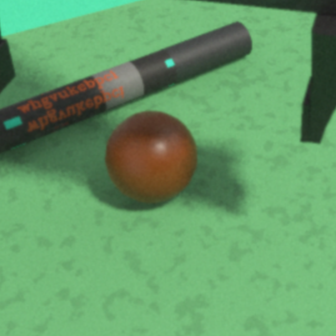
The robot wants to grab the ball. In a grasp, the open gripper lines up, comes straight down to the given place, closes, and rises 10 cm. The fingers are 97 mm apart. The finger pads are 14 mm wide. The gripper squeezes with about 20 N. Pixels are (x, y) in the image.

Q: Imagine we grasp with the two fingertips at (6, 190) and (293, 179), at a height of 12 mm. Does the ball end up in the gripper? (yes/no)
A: yes
